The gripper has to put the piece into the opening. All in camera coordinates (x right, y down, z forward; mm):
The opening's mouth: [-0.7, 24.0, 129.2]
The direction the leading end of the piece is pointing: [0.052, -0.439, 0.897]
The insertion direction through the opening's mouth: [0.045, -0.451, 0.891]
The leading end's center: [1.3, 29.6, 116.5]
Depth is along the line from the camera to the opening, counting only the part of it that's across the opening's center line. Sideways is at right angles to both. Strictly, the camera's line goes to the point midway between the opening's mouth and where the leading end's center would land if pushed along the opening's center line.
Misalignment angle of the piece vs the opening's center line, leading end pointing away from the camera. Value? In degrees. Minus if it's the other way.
1
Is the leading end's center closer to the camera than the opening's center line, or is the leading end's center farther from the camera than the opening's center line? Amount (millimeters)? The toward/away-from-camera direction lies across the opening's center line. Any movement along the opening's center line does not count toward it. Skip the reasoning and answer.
0.9 mm closer
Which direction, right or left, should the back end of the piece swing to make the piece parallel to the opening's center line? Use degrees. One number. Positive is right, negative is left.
0
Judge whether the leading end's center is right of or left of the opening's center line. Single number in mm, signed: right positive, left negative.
2.6
